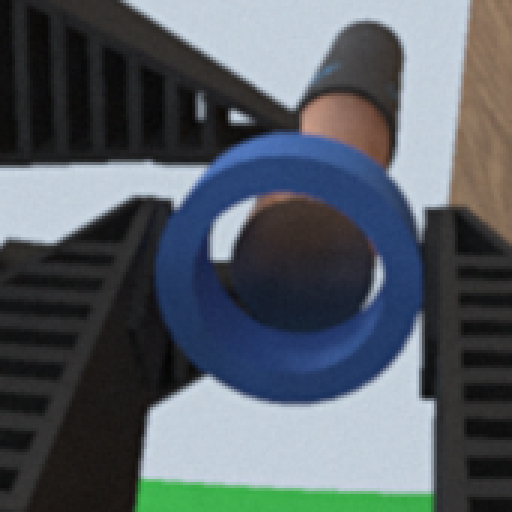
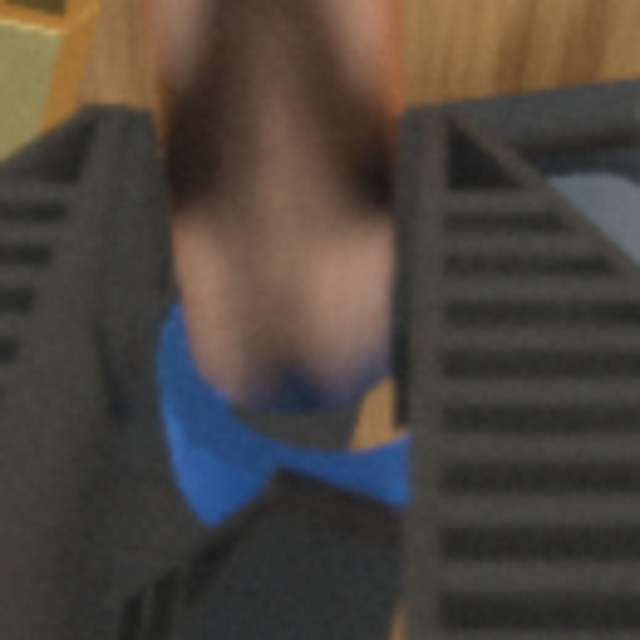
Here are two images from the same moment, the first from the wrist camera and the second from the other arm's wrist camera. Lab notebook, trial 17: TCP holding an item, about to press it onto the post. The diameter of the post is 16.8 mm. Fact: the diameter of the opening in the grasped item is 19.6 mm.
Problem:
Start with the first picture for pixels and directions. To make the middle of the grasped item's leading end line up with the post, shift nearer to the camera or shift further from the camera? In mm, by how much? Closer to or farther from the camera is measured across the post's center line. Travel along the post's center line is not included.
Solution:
further, 2.5 mm
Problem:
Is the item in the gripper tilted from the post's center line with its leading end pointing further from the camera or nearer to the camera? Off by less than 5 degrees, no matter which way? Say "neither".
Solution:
neither
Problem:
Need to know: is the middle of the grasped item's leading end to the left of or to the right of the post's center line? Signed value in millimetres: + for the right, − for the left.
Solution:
-1.0
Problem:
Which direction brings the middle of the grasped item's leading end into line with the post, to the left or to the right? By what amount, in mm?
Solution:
right, 1.0 mm
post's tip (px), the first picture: (302, 268)
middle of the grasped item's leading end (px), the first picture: (298, 252)
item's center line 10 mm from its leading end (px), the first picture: (287, 285)
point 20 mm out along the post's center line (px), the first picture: (280, 340)
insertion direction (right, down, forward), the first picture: [0.01, -0.19, 0.98]
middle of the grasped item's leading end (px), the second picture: (334, 352)
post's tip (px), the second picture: (298, 330)
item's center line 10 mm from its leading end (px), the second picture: (339, 433)
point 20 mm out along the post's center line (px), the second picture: (312, 487)
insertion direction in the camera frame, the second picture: [0.03, -0.82, -0.57]
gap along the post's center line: 2.2 mm
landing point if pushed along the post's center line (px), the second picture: (333, 332)
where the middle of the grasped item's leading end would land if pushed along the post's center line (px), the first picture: (300, 246)
